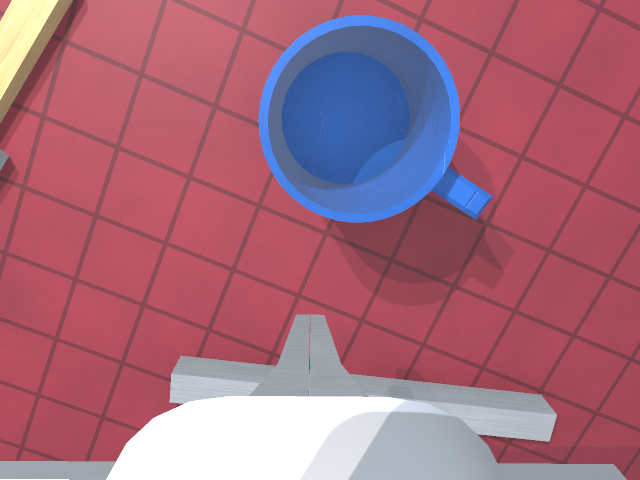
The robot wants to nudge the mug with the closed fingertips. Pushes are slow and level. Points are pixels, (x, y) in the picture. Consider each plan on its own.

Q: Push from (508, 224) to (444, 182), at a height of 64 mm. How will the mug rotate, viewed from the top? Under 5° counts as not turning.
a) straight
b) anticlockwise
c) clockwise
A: a

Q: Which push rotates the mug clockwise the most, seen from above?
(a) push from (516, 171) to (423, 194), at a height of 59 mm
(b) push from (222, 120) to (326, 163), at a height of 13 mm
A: (a)

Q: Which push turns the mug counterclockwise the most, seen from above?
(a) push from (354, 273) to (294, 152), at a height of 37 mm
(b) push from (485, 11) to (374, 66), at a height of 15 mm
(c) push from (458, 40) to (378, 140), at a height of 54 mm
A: (b)
